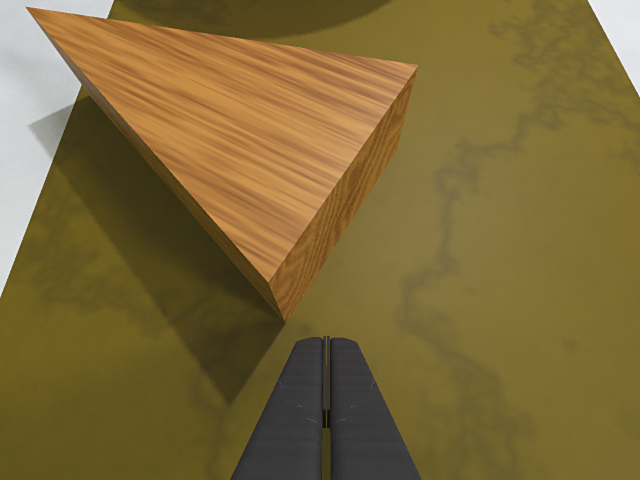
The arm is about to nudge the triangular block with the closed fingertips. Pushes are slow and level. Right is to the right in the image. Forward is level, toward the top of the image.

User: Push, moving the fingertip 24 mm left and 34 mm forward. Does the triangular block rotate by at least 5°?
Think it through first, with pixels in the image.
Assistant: The push goes from (326, 344) to (245, 231).
In the image, it goes mostly up.
The center of mass is at (238, 142). Projected to the push's height, it's at (244, 163).
The push's line passes left of the center of mass.
Pushing up, left of the center of mass, turns it clockwise.
Answer: Yes.
